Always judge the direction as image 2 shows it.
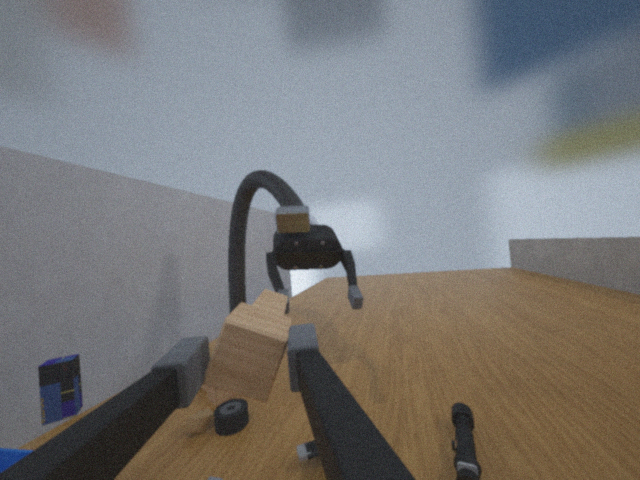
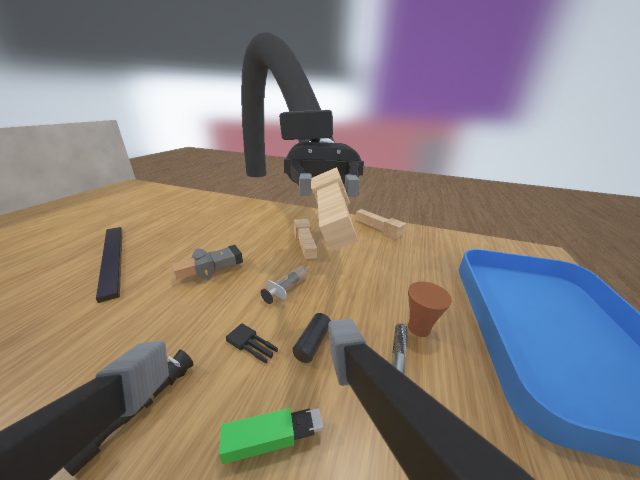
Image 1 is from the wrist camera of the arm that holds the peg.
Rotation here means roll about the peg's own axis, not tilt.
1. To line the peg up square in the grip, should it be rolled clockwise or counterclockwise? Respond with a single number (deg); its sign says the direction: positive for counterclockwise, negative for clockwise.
-24
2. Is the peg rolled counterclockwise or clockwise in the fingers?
Counterclockwise
